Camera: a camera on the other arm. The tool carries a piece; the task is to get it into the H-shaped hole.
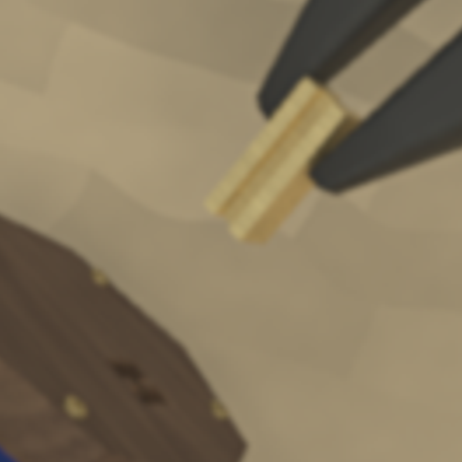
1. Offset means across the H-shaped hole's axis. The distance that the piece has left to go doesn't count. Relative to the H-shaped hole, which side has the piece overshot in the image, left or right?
Left

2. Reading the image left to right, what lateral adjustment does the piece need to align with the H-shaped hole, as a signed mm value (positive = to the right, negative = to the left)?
+7 mm

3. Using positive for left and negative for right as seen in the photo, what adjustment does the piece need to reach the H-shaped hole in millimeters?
-7 mm
